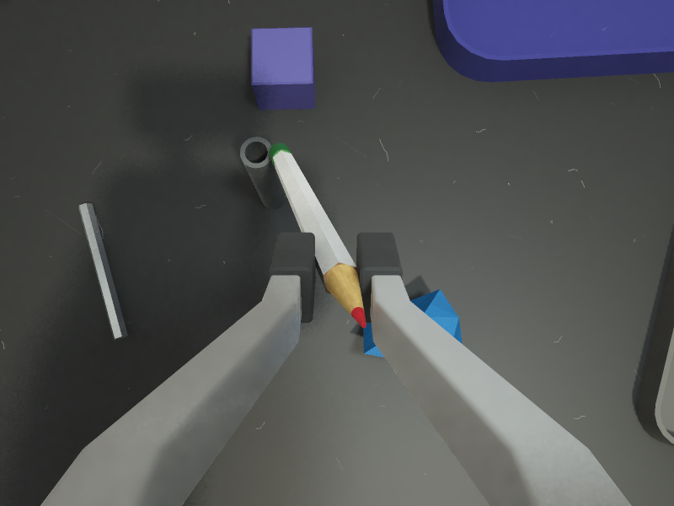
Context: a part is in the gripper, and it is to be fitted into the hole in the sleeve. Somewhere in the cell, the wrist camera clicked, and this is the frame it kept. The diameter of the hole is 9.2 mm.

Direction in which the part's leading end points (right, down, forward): [-0.20, -0.39, 0.90]
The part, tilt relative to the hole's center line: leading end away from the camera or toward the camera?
Away
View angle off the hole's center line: 22 degrees
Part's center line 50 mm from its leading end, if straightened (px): [262, 94]
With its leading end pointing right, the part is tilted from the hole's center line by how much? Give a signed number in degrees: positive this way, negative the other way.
-1
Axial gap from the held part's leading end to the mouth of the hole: 2.8 mm
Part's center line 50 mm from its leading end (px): [296, 187]
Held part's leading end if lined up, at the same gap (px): [255, 149]
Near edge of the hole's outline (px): [259, 162]
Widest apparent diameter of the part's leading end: 15 px
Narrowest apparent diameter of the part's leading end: 15 px
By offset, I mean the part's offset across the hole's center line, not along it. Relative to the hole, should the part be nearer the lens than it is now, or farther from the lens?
Farther
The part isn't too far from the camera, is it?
No, it isn't.
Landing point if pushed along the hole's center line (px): [279, 155]
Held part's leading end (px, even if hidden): [279, 152]
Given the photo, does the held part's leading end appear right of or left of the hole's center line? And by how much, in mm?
Right, 8.6 mm
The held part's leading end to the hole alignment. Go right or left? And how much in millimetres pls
Left, 8.6 mm
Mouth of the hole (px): [256, 152]
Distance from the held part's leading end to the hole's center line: 9.6 mm
